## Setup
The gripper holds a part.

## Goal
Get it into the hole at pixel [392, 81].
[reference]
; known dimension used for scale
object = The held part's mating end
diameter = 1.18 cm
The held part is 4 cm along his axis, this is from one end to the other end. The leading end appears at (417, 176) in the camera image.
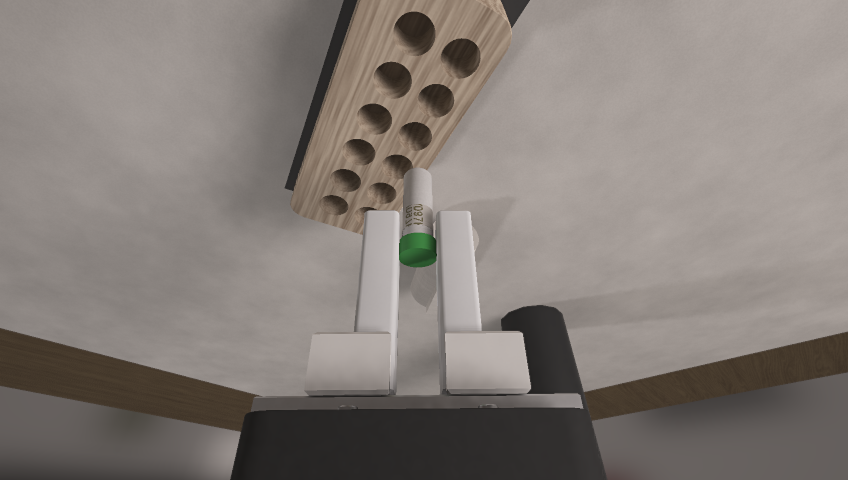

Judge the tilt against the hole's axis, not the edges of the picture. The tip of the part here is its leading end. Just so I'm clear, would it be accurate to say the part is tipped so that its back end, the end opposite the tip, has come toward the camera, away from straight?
No
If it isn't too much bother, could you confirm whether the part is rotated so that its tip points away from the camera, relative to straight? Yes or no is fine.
No
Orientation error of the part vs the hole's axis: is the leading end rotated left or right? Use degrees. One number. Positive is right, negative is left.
0
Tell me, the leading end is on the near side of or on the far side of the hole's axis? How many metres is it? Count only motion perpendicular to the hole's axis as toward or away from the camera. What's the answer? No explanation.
Far side, 0.0292 m
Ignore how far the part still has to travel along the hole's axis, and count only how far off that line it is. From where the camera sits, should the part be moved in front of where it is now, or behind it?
in front
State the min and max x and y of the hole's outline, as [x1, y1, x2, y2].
[373, 61, 411, 98]
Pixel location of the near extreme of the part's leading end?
(418, 167)
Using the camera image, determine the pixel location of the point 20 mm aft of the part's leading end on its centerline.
(417, 214)
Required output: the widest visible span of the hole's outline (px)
39 px
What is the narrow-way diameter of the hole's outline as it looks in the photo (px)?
36 px
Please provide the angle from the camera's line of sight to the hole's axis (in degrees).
28°
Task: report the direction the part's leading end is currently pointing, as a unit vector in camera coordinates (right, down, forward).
[-0.01, -0.84, 0.55]
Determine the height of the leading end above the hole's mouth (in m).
0.0229 m
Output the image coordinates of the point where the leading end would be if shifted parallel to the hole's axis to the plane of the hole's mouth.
(417, 143)
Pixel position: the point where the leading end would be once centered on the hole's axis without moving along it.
(390, 113)
